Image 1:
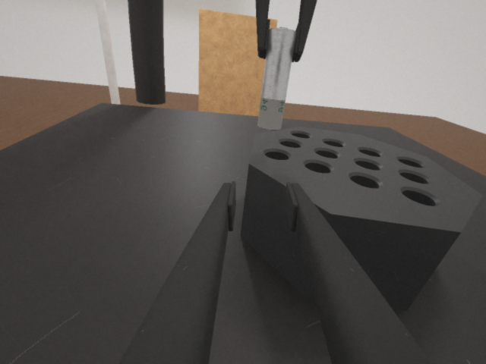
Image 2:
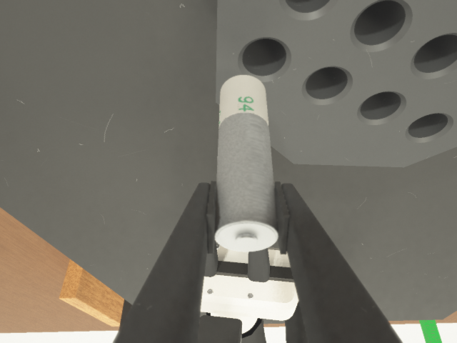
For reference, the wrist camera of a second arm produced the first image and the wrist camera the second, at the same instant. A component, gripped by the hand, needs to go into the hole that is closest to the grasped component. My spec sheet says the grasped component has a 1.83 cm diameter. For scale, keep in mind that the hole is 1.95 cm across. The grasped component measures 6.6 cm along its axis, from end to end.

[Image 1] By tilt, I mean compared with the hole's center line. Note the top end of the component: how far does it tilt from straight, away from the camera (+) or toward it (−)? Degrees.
4°
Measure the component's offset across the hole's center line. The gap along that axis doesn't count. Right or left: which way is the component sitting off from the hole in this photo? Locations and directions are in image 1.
left
